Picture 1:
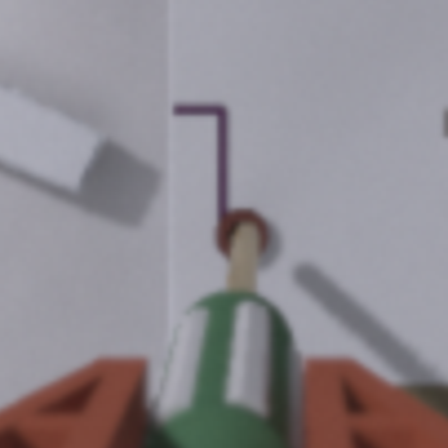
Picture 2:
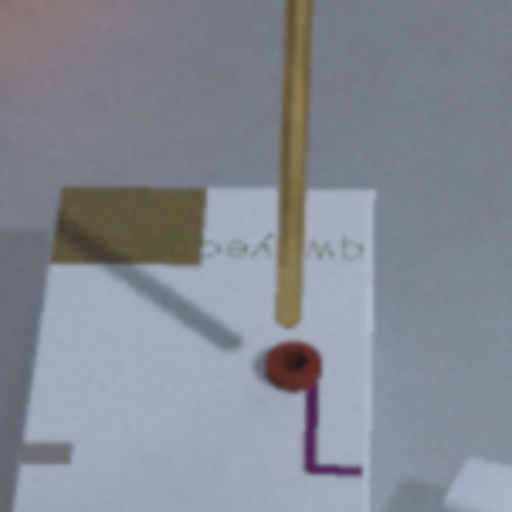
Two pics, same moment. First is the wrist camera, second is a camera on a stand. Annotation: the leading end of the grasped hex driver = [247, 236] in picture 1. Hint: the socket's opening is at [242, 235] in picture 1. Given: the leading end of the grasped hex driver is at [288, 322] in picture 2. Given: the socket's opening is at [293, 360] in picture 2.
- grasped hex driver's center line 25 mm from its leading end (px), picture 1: [242, 274]
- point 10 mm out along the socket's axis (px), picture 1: [243, 235]
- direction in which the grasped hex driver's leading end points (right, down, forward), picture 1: [0.00, 0.00, 1.00]
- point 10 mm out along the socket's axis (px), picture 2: [292, 307]
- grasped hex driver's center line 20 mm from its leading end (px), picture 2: [292, 193]
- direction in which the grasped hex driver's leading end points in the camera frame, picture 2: [-0.02, 0.83, 0.56]
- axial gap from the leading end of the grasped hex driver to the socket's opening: 7 mm
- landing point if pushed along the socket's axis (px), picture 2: [289, 360]
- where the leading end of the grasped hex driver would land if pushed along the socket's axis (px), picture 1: [246, 236]
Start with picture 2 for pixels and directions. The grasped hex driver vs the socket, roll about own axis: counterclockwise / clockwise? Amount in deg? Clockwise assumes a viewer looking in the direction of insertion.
Hard to tell from this view: somewhere between 30 degrees clockwise and 10 degrees counterclockwise. I'd look again from closer, or from another side.
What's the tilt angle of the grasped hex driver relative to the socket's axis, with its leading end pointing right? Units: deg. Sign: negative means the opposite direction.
-3
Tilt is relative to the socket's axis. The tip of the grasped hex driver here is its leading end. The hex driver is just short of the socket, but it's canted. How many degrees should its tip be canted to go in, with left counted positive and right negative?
-3°
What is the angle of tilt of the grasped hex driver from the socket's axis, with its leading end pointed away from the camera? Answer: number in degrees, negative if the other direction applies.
-10
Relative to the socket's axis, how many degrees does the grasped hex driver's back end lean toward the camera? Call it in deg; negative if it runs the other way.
-10
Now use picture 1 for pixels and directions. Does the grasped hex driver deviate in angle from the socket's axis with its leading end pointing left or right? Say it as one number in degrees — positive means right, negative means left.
2
